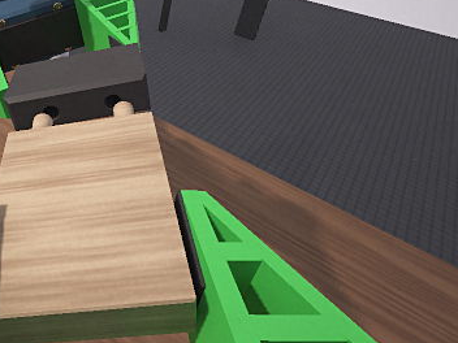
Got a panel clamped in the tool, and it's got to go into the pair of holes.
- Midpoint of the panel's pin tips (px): [82, 114]
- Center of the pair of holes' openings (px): [81, 107]
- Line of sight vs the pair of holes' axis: 31°
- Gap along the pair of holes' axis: 27.4 mm
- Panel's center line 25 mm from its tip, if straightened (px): [79, 169]
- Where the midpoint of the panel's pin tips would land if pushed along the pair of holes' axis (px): [84, 73]
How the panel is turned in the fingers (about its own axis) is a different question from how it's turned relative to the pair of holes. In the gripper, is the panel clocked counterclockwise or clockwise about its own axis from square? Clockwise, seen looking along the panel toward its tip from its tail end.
Counterclockwise
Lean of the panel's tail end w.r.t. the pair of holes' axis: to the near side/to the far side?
Far side
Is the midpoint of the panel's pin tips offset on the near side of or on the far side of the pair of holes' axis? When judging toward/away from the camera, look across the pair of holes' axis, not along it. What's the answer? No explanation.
Near side
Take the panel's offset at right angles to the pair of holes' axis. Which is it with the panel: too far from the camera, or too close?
Too close to the camera, 14.1 mm.
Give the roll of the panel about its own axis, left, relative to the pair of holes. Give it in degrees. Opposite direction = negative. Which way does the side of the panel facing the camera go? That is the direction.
-2
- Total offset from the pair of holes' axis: 14.1 mm
